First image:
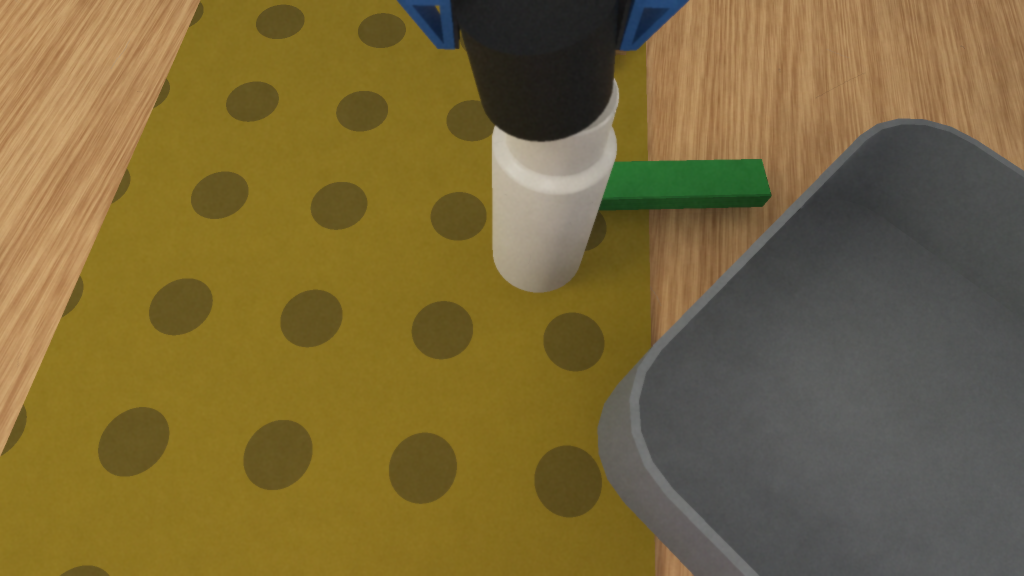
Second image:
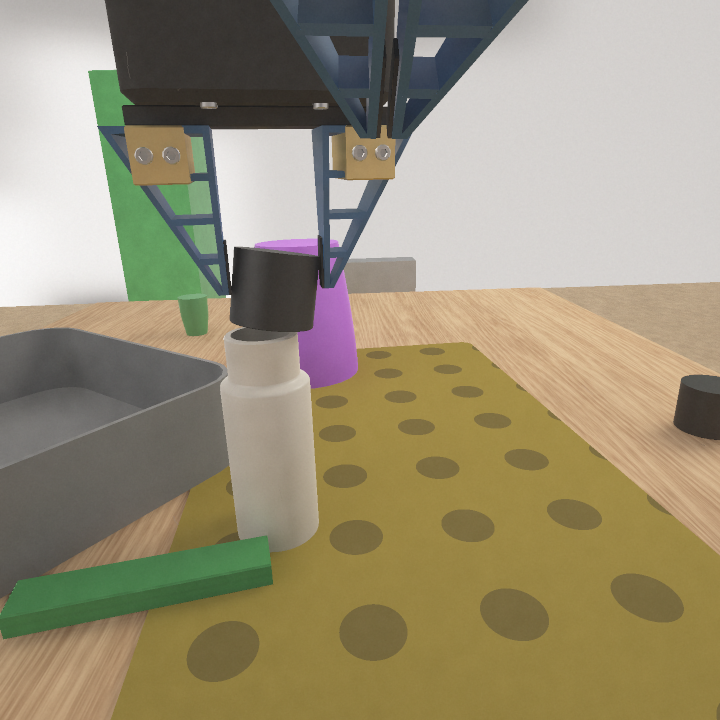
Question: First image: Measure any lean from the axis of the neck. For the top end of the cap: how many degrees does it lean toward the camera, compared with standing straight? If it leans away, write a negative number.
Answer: +5°
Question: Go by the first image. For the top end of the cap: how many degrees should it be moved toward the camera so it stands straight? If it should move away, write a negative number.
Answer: -5°
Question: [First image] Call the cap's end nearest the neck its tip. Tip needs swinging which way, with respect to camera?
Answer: Toward the camera.
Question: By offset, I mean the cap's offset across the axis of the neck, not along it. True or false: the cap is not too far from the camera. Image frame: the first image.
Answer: True
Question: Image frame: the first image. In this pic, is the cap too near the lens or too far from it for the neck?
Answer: Too near
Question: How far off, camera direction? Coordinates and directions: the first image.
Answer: 2.2 mm too close to the camera.
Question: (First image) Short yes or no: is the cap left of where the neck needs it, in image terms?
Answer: Yes
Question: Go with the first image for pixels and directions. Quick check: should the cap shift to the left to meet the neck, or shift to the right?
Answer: It should shift to the right.
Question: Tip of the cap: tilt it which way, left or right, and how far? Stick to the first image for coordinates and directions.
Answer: 9° to the left
